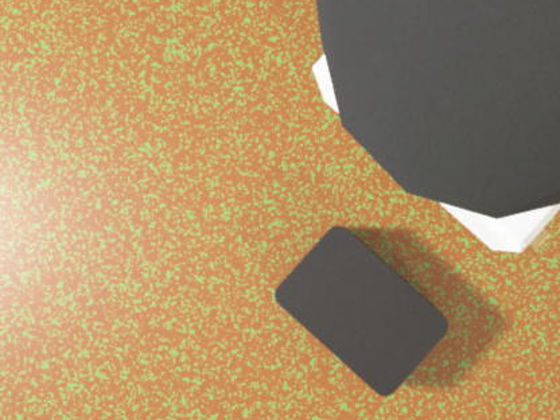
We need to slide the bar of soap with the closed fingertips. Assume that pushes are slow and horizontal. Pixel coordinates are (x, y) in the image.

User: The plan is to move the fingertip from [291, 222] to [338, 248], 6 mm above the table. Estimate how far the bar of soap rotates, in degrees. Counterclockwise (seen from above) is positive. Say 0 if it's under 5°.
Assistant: -7

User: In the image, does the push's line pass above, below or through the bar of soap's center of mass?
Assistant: Above it

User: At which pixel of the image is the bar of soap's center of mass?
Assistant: [362, 307]

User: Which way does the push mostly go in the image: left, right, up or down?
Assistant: right
